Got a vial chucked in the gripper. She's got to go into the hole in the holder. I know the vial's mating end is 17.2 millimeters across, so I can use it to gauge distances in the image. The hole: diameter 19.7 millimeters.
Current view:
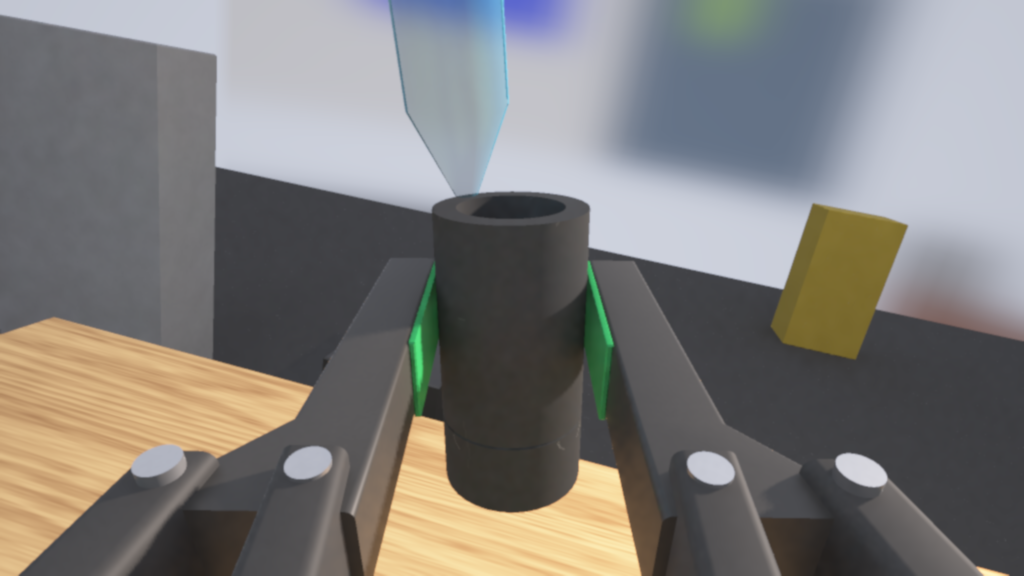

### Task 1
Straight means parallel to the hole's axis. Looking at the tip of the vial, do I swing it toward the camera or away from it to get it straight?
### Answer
Toward
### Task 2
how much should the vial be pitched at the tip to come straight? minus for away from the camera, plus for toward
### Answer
+11°
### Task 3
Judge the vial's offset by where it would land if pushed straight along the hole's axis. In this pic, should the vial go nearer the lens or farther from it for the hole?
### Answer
Nearer
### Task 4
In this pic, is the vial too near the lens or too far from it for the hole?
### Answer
Too far
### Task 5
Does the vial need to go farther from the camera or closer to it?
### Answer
Closer to the camera, by 1.3 mm.
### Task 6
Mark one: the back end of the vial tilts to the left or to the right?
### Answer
left
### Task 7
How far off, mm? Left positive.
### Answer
7.9 mm
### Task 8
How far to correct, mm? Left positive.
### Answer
-7.9 mm
